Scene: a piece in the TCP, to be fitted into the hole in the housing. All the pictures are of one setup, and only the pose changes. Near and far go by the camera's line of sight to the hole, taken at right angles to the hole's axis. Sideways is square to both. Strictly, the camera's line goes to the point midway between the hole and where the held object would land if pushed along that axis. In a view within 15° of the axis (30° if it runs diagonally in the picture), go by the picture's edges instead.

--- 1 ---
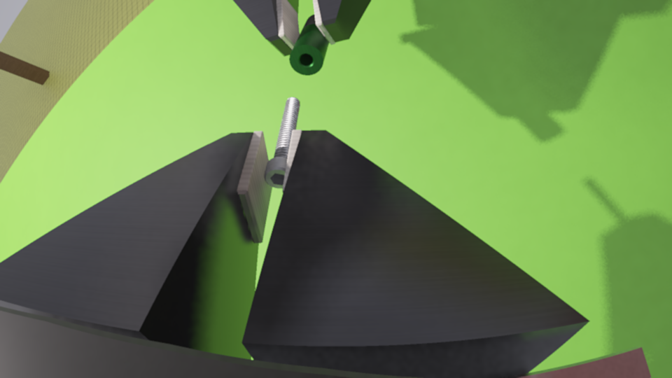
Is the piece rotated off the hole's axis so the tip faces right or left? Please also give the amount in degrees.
4.0° left

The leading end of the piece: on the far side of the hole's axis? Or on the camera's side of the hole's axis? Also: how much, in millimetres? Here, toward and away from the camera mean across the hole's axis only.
2 mm to the far side

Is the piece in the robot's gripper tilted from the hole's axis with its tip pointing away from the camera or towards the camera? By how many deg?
1.8° away

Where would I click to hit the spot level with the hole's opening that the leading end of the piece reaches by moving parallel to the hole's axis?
[306, 65]

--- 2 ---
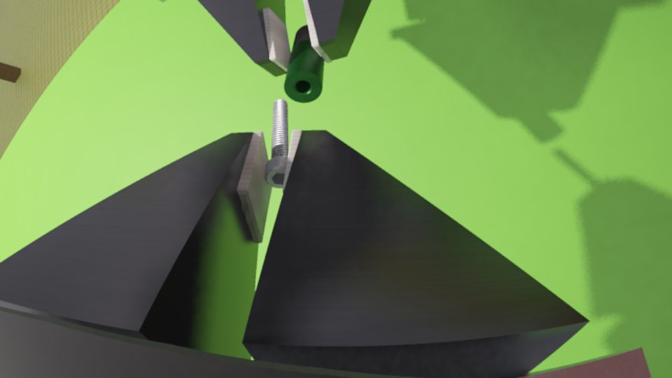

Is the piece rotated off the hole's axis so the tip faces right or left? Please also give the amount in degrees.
5.8° left

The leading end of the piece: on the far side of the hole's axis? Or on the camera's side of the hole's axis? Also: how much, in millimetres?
2 mm to the far side

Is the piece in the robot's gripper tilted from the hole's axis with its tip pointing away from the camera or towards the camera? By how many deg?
6.8° away

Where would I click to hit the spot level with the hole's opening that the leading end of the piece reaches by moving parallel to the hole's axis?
[283, 90]
